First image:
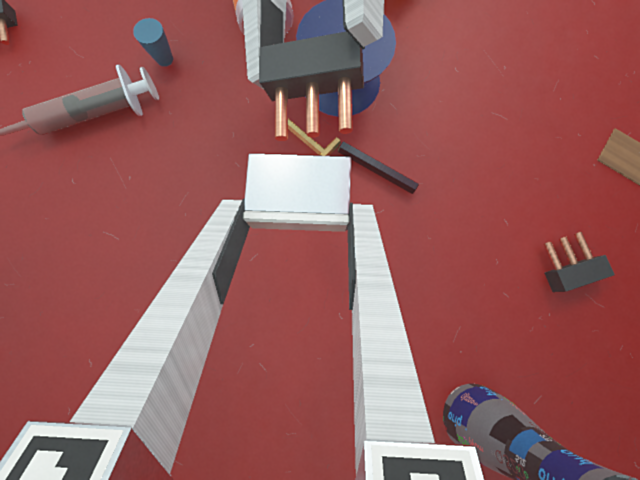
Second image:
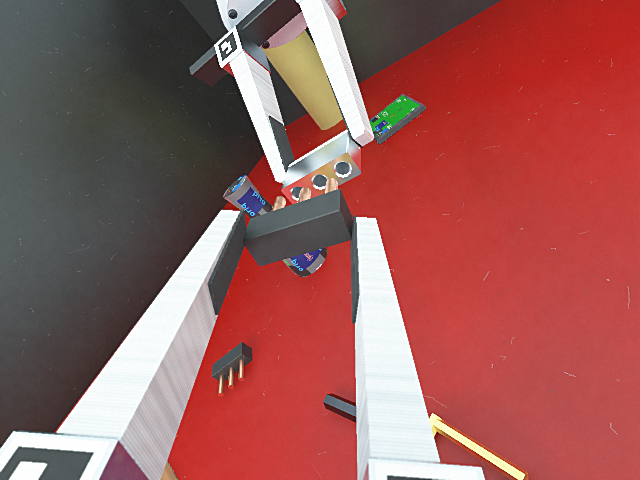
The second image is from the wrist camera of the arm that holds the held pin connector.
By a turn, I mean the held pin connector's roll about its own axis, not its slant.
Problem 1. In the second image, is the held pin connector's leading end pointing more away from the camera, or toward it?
away
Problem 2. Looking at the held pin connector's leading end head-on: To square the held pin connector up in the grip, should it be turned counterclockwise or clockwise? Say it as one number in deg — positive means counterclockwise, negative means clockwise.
24.0
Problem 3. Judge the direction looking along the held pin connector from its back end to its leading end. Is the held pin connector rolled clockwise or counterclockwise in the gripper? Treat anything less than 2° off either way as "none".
counterclockwise
